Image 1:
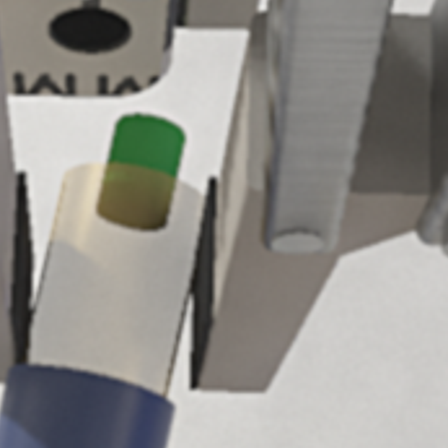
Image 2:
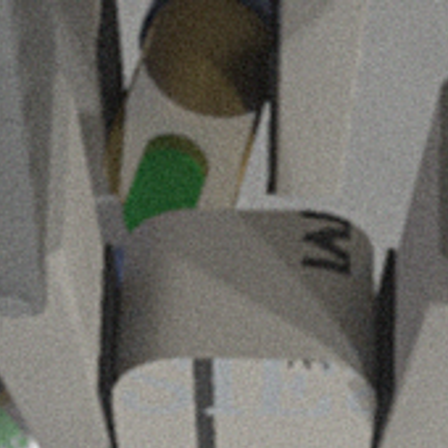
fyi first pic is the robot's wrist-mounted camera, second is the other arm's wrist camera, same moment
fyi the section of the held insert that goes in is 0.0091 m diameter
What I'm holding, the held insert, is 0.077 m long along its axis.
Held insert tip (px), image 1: [151, 128]
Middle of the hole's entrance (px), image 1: [89, 31]
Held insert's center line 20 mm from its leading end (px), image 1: [115, 284]
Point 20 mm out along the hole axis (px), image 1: [83, 182]
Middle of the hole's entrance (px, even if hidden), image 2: [214, 299]
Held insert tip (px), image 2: [155, 222]
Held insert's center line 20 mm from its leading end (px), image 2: [190, 118]
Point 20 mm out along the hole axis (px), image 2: [220, 175]
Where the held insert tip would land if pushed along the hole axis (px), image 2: [149, 300]
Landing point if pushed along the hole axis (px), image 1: [154, 34]

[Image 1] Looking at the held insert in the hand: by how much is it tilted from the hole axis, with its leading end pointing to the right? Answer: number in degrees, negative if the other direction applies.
+10

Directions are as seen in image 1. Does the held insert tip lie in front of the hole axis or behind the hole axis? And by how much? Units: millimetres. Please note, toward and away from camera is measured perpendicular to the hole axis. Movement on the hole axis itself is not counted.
0.3 mm behind

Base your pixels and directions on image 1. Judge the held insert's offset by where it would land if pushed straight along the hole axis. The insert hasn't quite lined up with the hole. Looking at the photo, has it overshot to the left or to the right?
It has overshot to the right.

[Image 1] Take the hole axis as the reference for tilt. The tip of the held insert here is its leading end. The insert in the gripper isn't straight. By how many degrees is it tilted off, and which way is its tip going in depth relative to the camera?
6°, tip toward the camera

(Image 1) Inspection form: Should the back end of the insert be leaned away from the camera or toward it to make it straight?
The back end should be leaned 6° toward the camera.

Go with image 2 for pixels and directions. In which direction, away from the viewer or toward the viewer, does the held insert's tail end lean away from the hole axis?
Away

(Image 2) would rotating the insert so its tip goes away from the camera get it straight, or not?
yes
